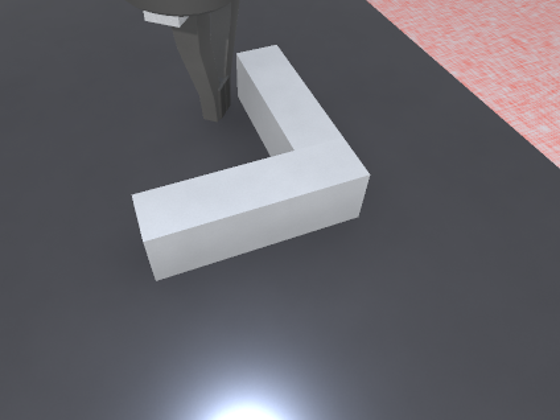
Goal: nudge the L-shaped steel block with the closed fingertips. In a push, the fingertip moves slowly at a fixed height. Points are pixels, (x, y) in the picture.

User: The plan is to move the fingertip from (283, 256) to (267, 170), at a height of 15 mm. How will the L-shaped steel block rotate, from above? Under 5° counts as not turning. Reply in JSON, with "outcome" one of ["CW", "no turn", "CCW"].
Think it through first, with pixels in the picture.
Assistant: In the picture, it goes mostly up.
The center of mass is at (267, 160).
The push's line passes through the center of mass.
Pushing up, through the center of mass, slides it with almost no turn.
Answer: {"outcome": "no turn"}
